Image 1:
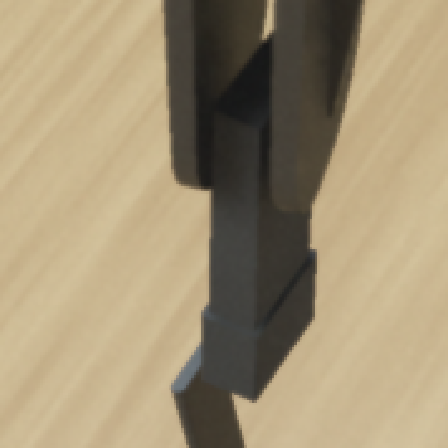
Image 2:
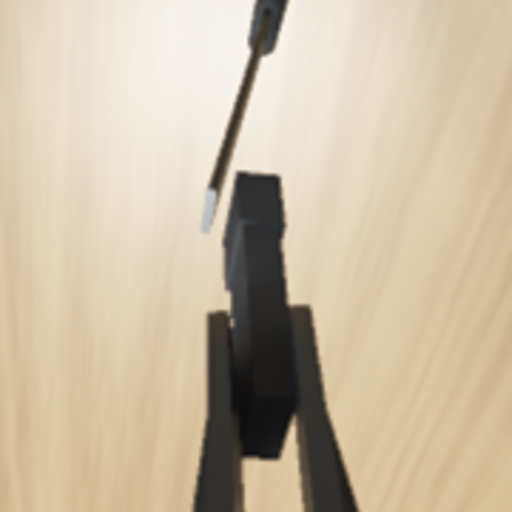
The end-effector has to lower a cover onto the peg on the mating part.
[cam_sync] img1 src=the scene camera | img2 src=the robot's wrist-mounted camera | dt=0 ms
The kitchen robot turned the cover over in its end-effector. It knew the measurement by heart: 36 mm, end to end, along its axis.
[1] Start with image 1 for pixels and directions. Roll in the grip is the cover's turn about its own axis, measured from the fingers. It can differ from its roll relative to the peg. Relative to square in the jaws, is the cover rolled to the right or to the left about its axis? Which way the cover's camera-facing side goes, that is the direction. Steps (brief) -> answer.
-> Across its leading end, its midline runs from (230, 337) to (285, 361)
Square in the fingers, that would run from (228, 342) to (288, 356)
So it's rolled about 13° to the left
=> left
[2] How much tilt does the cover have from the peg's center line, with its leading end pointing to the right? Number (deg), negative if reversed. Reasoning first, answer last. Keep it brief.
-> Leading end at (258, 349)
30 mm back along its center line: (264, 131)
If it were straight, that would be at (199, 109)
The difference has a component of 56.4 px to the right
At about 11.67 px/mm, that's 56.4 / 11.67 = 4.8 mm
Its back end leans asin(4.8 / 30) = 9° that way, so its leading end points to the left
=> -9
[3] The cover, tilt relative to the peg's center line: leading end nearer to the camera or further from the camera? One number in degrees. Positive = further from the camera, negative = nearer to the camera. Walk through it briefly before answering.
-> Leading end at (258, 349)
30 mm back along its center line: (264, 131)
If it were straight, that would be at (199, 109)
The difference has a component of 29.8 px nearer to the camera
At about 7.6 px/mm, that's 29.8 / 7.6 = 3.9 mm
Its back end leans asin(3.9 / 30) = 7° that way, so its leading end points further from the camera
=> +7
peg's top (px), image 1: (194, 363)
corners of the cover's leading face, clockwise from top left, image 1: (261, 294), (315, 318), (255, 405), (199, 381)
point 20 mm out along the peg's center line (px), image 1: (152, 209)
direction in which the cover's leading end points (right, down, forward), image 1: [-0.15, 0.57, 0.81]
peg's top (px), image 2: (208, 212)
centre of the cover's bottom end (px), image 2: (250, 208)
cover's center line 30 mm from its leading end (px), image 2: (264, 383)
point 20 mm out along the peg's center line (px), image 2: (176, 315)
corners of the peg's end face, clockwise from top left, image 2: (206, 188), (217, 191), (209, 235), (199, 232)
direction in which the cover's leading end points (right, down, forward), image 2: [-0.04, -0.71, 0.70]
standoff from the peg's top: 0.9 mm
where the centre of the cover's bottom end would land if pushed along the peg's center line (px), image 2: (251, 203)
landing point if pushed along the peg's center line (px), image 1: (259, 355)
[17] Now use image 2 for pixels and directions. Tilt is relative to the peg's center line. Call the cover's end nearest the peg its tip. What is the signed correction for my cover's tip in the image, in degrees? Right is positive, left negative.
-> 12°
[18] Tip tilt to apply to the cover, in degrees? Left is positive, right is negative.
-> -12°
